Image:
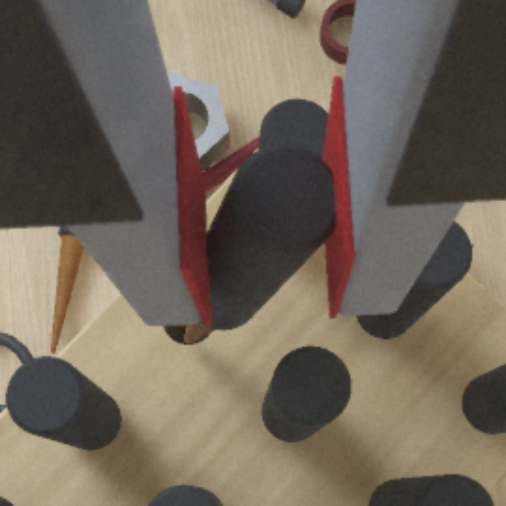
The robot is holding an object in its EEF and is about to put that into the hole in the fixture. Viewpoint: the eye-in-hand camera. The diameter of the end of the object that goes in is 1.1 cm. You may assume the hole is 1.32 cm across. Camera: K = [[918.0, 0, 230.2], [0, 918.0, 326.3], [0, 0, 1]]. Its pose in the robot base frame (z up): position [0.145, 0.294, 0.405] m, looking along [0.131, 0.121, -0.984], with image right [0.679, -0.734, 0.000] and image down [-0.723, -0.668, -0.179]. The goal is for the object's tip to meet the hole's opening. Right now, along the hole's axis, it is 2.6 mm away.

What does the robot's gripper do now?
Tilt the object's tail end 9° left, pivoting on its tip. Move the object 5.7 mm toward the top of the picture. Then push it straight in.
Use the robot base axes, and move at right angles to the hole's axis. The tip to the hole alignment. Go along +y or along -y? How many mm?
4.1 mm +y
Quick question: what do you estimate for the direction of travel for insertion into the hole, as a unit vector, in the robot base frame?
[0.00, 0.00, -1.00]
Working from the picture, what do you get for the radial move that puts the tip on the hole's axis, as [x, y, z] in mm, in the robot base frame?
[4.1, 4.1, 0.0]
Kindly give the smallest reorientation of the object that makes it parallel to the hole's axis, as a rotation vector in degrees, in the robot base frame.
[-7, -6, 0]
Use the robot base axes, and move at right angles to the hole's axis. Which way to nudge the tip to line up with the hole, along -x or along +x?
+x
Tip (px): [188, 339]
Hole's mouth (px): [188, 318]
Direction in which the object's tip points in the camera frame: [-0.16, 0.18, 0.97]
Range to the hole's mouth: 22.4 cm
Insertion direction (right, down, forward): [0.00, 0.18, 0.98]
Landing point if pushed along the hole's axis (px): [189, 341]
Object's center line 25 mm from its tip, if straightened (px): [183, 320]
